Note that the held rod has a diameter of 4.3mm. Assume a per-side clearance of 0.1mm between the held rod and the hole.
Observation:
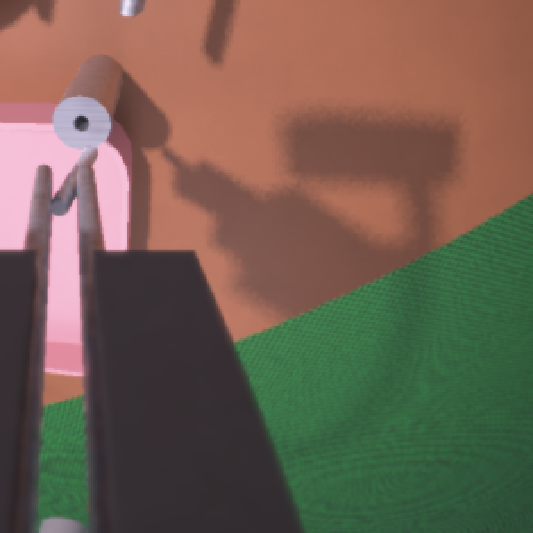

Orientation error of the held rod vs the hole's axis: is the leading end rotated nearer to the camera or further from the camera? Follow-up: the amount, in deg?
7 deg further

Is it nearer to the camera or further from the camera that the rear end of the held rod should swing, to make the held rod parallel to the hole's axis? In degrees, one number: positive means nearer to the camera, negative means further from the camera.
-7

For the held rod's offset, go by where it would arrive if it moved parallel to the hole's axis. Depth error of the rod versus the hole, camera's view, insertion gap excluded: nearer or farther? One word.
farther

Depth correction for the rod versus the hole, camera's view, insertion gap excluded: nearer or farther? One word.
nearer

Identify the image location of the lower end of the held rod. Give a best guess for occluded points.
(91, 152)

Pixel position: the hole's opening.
(81, 123)

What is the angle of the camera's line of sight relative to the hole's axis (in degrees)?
24

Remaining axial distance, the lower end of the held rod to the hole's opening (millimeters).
7 mm
